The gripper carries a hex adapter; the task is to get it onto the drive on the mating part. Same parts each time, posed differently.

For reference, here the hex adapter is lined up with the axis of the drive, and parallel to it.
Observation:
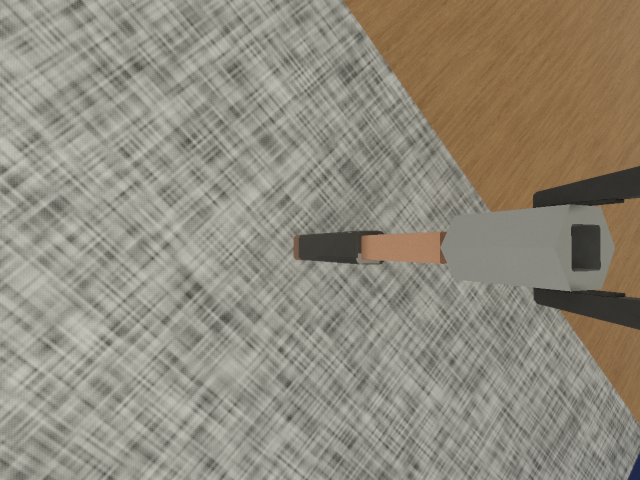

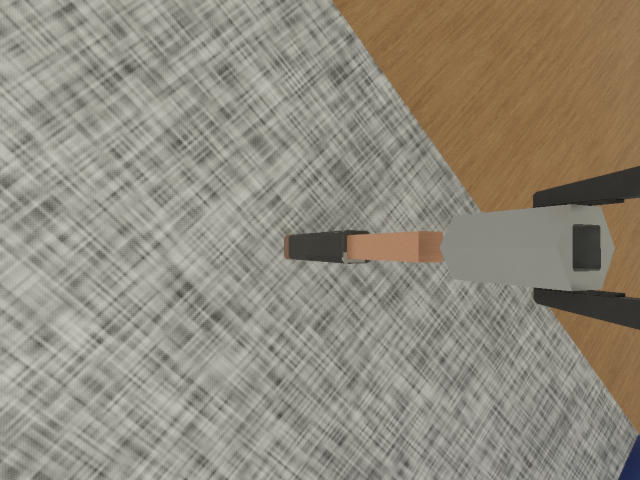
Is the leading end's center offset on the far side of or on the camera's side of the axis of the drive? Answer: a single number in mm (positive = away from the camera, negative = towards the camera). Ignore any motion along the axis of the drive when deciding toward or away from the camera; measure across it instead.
5

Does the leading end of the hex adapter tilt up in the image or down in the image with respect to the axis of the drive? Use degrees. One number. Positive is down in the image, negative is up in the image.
0

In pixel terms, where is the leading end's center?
(466, 247)

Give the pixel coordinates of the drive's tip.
(431, 246)

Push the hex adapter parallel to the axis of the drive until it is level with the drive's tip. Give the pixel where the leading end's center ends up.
(439, 247)

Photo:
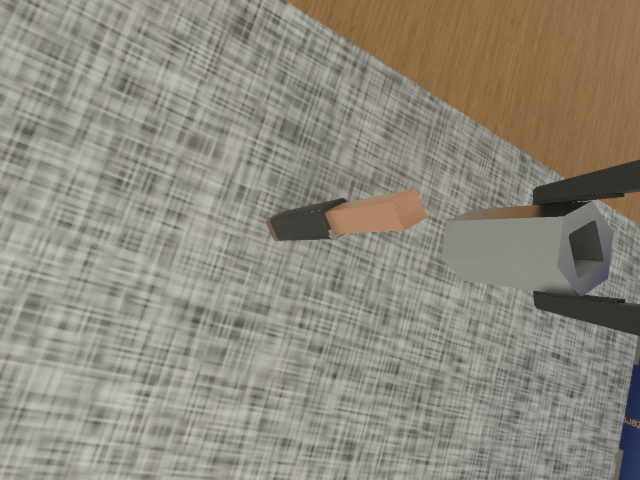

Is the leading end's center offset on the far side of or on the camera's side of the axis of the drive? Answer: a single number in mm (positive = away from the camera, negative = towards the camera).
16

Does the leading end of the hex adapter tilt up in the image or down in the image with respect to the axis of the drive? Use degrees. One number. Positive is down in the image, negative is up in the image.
-1

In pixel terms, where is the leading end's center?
(466, 244)

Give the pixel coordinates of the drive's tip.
(410, 209)

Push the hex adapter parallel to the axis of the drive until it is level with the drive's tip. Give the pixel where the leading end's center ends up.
(444, 244)

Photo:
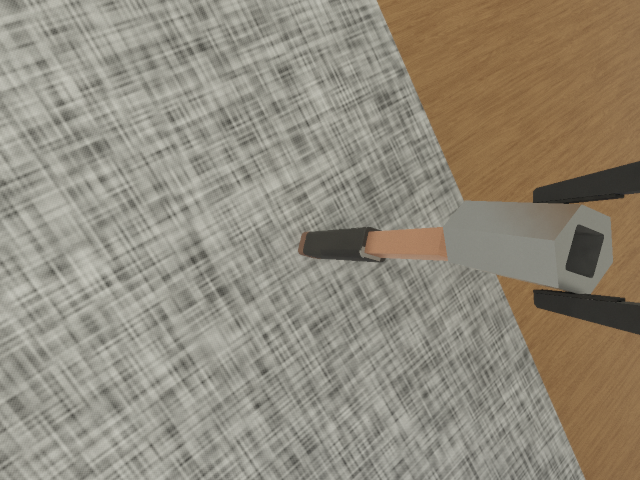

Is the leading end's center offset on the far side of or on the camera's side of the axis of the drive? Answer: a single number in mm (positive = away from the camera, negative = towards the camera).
-10

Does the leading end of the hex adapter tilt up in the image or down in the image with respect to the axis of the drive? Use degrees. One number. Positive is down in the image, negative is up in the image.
-7

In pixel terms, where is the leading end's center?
(469, 235)

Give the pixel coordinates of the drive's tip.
(451, 244)

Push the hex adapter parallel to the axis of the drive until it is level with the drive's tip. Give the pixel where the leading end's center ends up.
(434, 236)

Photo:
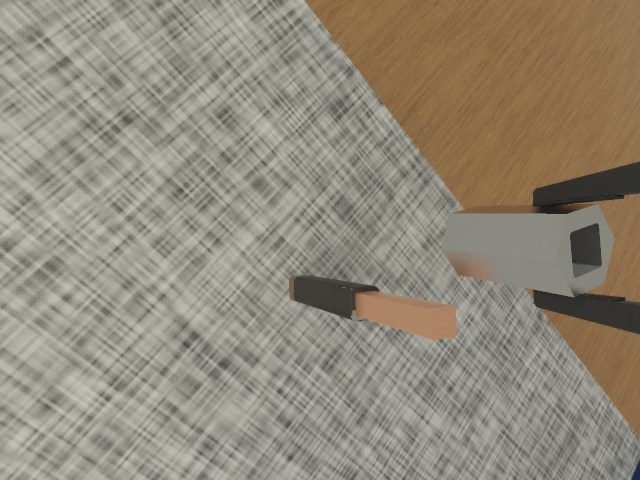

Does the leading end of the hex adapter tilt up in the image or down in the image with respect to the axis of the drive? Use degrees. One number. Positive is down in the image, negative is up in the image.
-5

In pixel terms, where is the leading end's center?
(467, 240)

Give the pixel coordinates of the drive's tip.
(444, 322)

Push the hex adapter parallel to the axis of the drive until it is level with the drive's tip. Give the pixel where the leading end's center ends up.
(446, 240)

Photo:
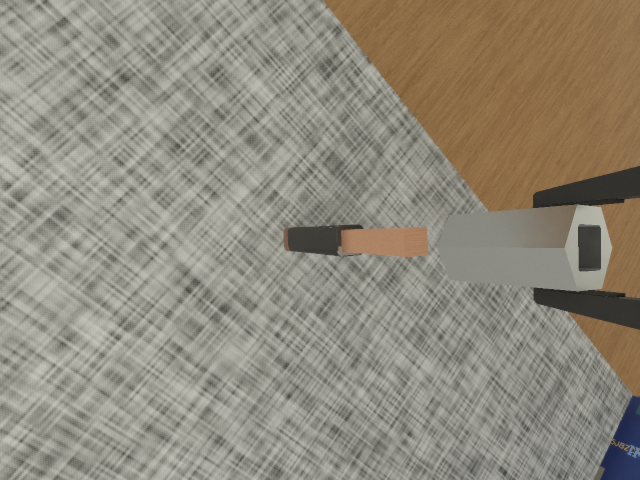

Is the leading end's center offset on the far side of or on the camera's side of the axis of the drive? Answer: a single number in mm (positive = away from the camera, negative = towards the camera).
-2

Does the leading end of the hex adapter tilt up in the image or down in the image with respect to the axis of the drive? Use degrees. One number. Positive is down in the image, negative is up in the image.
2

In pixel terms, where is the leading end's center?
(461, 247)

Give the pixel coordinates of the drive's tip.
(416, 242)

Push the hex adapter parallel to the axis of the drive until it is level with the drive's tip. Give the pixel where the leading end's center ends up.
(412, 245)

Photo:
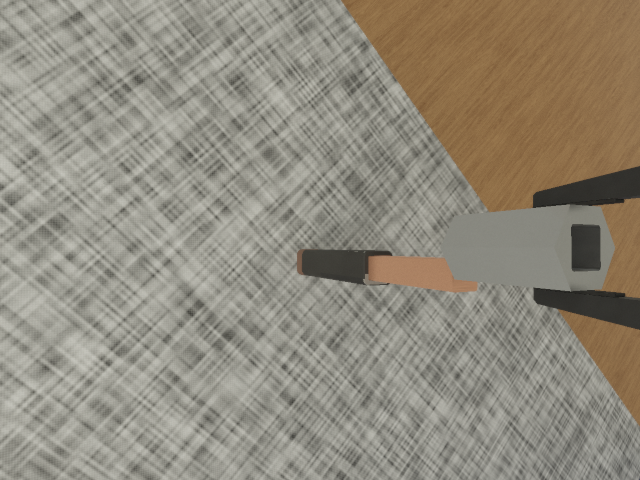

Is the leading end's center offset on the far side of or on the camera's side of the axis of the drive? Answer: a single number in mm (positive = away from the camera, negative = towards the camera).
-1

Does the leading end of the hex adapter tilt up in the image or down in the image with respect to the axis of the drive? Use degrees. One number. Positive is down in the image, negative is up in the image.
0

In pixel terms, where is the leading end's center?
(467, 247)

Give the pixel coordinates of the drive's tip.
(465, 275)

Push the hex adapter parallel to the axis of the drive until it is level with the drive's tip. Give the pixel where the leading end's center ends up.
(464, 247)

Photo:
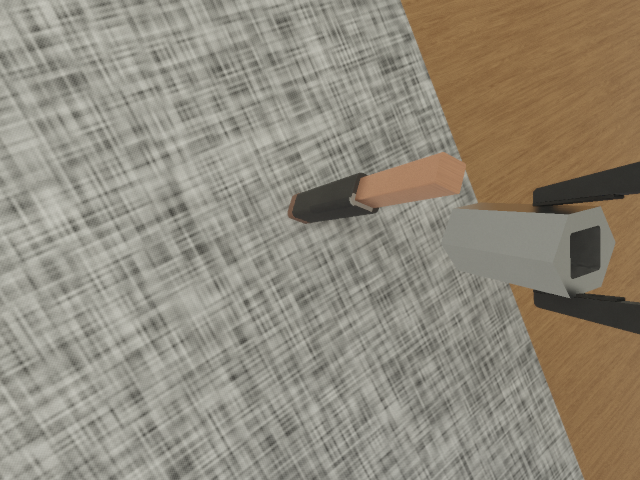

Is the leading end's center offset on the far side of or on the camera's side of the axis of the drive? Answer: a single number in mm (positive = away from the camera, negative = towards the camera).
3

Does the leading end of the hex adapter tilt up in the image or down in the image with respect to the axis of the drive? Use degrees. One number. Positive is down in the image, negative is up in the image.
-7

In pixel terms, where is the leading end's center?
(468, 236)

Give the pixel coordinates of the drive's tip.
(450, 173)

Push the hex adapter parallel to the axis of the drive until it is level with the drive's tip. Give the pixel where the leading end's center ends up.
(464, 236)
